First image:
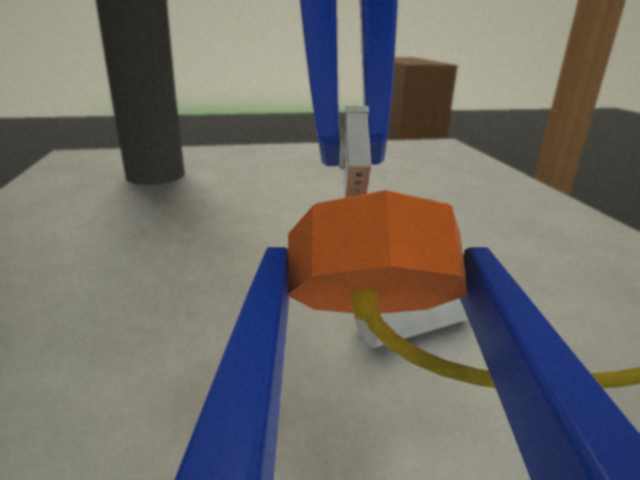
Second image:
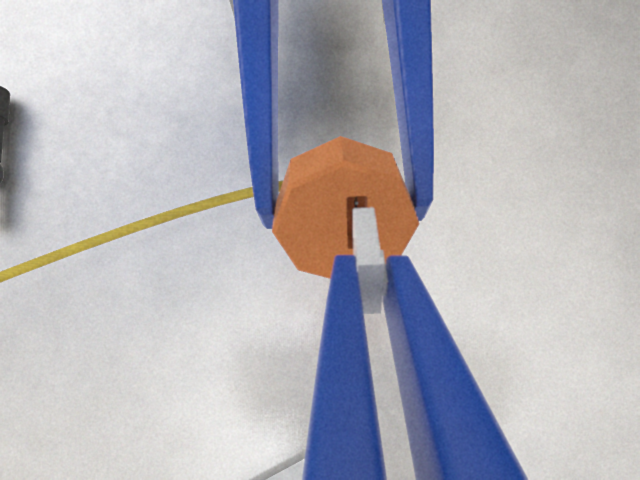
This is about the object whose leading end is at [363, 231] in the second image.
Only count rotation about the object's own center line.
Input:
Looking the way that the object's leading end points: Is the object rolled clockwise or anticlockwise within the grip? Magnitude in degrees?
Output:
anticlockwise, 5°
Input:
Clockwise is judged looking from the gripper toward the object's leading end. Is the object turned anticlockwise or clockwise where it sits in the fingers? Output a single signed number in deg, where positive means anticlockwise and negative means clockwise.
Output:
5
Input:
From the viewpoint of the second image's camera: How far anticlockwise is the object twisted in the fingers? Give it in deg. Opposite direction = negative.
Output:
5
